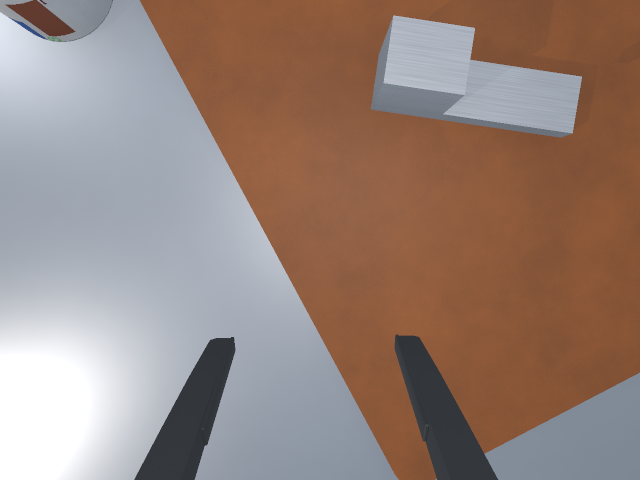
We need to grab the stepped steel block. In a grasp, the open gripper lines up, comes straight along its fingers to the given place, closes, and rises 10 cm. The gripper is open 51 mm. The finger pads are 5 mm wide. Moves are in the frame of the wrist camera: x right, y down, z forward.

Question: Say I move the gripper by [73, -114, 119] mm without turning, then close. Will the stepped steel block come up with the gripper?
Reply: No
